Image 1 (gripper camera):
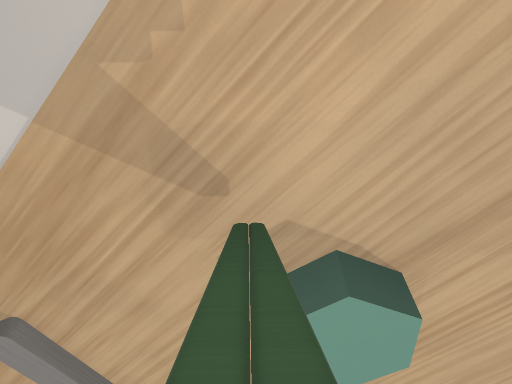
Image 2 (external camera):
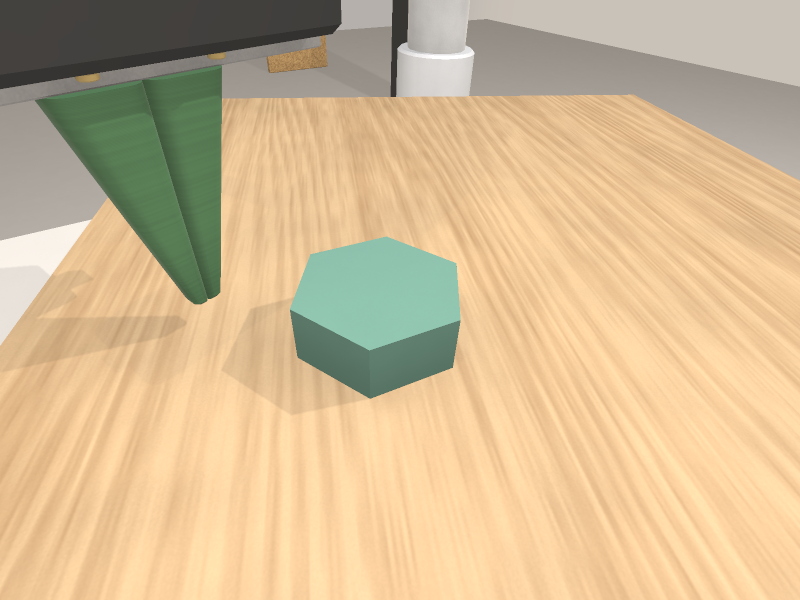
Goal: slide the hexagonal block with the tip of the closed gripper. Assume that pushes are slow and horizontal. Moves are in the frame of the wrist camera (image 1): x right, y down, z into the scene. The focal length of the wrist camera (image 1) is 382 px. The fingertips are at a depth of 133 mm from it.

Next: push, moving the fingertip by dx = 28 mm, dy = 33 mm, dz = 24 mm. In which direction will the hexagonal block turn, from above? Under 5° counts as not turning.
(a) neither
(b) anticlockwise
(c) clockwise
a

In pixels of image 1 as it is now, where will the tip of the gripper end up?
(317, 304)

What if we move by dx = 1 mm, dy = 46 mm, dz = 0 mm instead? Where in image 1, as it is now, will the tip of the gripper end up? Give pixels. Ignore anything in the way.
(252, 361)
